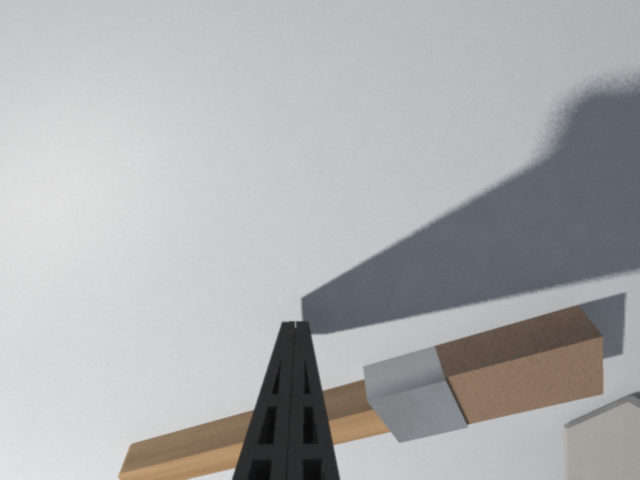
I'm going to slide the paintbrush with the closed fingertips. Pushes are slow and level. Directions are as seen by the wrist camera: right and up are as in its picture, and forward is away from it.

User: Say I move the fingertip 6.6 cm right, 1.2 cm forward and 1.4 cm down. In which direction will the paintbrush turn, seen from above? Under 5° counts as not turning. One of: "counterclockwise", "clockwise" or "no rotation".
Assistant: clockwise
